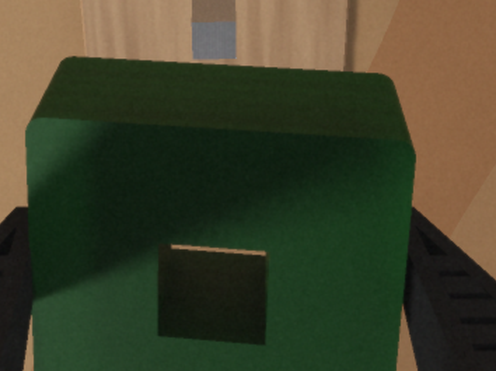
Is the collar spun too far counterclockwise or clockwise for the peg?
Clockwise
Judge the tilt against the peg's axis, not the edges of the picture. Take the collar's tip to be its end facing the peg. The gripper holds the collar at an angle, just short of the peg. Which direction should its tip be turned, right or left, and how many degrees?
Left, 4 degrees
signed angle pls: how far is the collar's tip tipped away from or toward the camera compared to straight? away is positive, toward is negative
+10°
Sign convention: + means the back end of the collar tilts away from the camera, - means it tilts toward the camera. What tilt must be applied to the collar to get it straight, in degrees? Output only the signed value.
+10
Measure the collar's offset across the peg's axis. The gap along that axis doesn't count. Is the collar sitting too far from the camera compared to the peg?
Yes
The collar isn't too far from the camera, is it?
Yes, it is.
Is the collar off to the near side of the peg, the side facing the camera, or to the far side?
far
